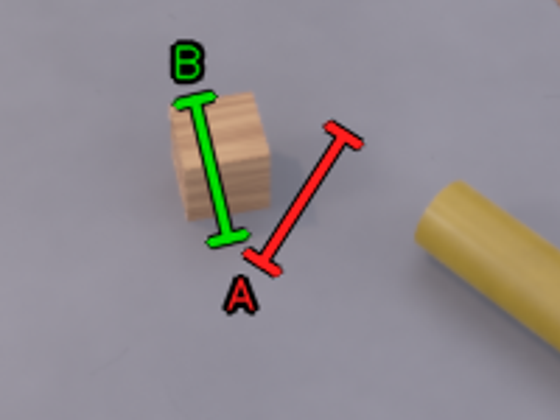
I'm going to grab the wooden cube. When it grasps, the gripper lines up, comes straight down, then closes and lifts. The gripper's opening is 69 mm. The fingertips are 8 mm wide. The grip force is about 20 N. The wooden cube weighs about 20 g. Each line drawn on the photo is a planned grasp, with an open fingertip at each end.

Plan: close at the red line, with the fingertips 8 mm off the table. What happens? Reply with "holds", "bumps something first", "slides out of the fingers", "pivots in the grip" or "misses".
misses
